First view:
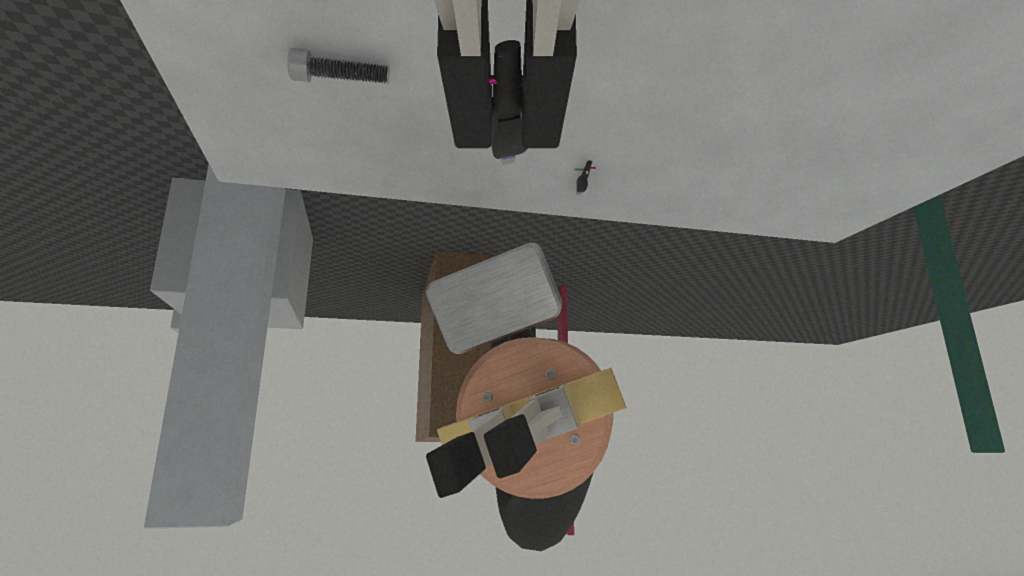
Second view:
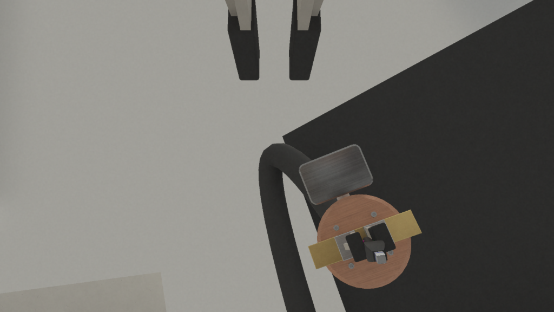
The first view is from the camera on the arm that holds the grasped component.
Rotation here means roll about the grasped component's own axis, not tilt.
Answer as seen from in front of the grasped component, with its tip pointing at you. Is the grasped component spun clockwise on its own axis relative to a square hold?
yes
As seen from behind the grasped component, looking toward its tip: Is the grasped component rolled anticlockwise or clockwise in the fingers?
anticlockwise
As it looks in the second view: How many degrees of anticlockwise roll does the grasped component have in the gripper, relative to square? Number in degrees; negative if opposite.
-12
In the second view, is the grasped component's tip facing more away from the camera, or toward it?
toward
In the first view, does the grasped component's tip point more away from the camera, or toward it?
away
